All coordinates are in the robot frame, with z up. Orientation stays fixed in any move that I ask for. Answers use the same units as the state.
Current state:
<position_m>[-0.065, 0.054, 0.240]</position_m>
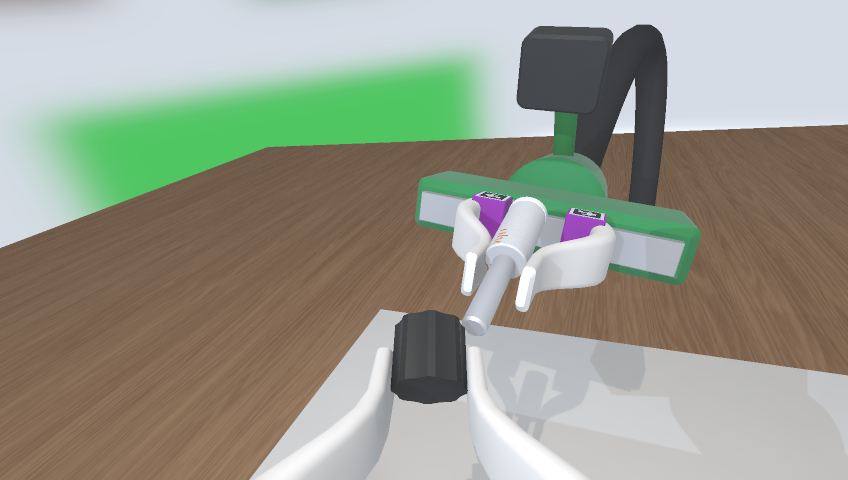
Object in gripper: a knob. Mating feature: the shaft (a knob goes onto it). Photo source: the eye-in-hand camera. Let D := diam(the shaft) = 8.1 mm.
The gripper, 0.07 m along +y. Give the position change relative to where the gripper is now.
[0.000, 0.070, 0.000]
